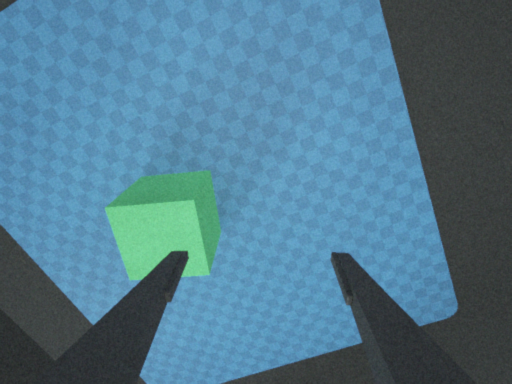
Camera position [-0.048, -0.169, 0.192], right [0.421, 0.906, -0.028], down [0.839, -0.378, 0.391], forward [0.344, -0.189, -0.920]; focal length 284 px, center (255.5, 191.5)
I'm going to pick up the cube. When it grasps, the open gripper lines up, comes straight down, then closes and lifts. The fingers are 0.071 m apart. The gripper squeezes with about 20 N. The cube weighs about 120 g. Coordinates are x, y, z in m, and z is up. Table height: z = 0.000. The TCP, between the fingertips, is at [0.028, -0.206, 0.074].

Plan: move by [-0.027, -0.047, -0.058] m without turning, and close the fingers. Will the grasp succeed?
Yes

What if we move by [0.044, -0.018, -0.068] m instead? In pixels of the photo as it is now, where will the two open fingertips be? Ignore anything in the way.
[218, 253] and [309, 254]

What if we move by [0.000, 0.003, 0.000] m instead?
[193, 252] and [336, 253]

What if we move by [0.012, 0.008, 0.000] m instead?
[213, 267] and [353, 269]

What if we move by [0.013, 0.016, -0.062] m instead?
[238, 208] and [339, 209]

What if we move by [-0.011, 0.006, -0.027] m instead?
[199, 207] and [324, 208]

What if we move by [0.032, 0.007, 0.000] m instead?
[230, 295] and [364, 297]

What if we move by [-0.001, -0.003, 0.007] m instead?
[179, 263] and [327, 265]
